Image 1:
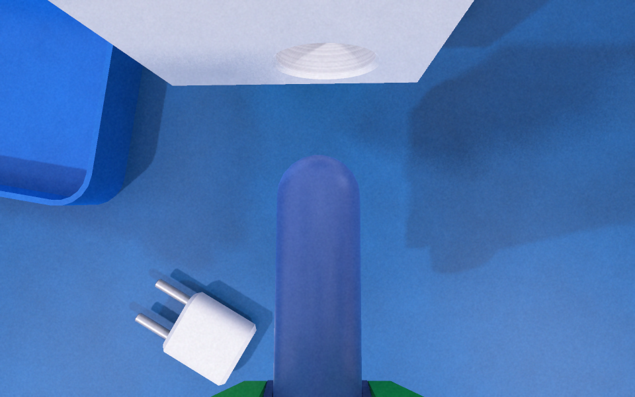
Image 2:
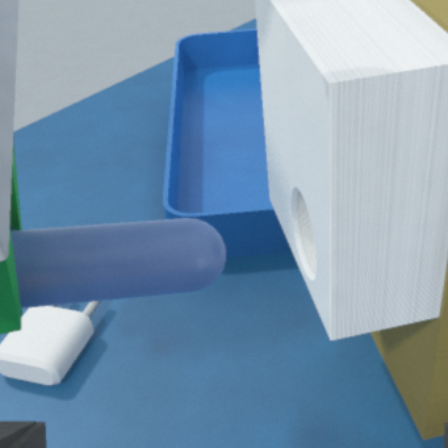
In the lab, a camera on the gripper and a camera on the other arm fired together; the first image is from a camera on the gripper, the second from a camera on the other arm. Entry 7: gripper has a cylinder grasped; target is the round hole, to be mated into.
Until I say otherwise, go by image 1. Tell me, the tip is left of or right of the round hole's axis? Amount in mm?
2 mm left
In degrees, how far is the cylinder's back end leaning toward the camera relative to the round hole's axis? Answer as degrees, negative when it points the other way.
+7.8
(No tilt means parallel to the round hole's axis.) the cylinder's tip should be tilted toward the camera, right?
yes
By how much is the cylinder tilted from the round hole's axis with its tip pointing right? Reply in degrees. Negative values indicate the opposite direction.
+0.2
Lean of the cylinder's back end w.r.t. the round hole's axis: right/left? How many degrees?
0.2° left
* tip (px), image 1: [318, 156]
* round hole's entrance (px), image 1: [325, 63]
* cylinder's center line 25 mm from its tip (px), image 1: [318, 244]
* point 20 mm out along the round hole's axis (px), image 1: [325, 135]
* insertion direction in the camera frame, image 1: [0.00, -1.00, 0.00]
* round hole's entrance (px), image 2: [303, 234]
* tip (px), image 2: [224, 252]
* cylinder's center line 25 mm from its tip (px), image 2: [146, 258]
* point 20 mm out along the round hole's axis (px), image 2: [242, 245]
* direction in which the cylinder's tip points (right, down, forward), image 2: [0.97, -0.10, 0.23]
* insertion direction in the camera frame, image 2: [0.97, -0.20, 0.14]
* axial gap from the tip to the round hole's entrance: 26 mm
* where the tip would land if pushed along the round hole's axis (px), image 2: [301, 237]
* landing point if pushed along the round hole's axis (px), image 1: [318, 66]
